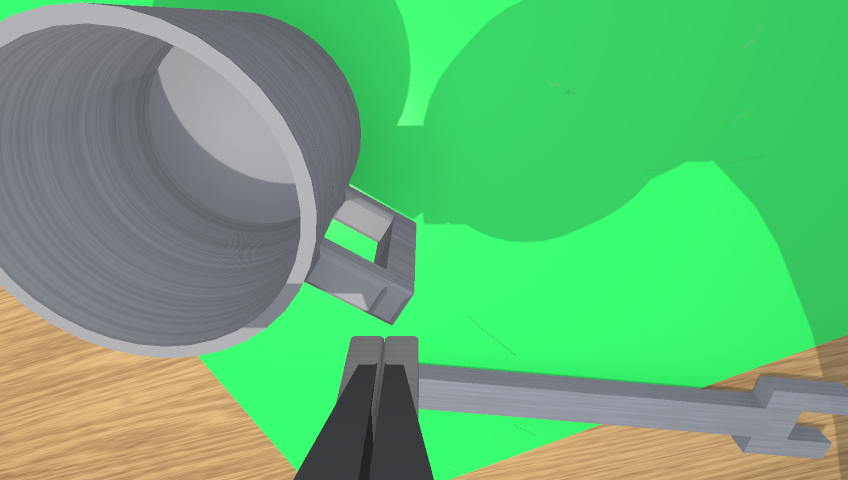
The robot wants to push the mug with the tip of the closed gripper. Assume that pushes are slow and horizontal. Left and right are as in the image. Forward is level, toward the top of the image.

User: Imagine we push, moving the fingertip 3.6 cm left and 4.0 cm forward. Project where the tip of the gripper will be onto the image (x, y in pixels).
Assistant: (222, 221)

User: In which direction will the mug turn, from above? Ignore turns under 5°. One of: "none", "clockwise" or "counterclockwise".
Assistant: counterclockwise

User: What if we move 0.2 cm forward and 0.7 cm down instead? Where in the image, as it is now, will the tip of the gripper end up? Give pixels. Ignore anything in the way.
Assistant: (387, 339)

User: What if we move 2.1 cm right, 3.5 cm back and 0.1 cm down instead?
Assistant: (462, 456)
